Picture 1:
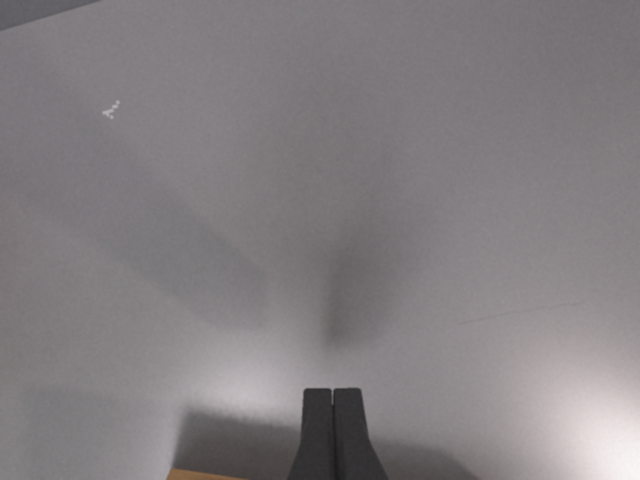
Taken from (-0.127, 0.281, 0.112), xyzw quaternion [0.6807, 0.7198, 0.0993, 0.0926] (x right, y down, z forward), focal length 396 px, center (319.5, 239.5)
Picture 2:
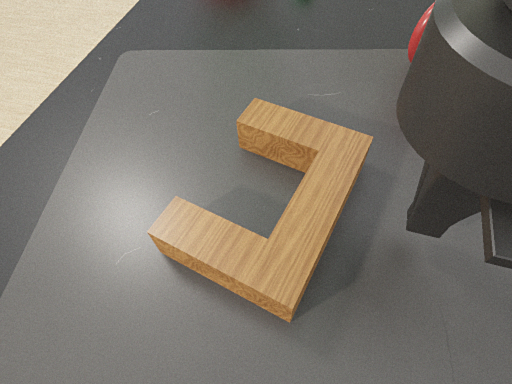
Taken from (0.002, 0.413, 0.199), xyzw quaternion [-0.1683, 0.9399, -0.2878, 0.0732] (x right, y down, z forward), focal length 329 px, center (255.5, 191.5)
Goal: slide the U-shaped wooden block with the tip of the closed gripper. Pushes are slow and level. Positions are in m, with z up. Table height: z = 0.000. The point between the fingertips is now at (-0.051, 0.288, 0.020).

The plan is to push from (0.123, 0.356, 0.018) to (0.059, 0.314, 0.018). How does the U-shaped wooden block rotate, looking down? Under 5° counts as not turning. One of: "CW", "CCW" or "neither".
CCW
